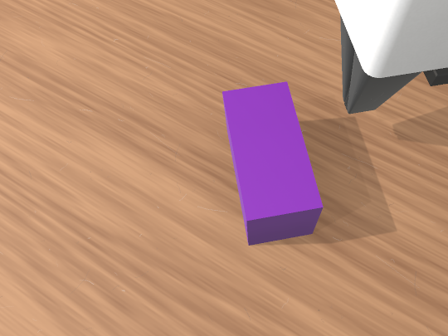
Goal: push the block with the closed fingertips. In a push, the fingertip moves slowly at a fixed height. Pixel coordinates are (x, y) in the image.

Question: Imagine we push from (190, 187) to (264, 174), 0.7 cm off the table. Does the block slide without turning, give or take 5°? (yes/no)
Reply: yes
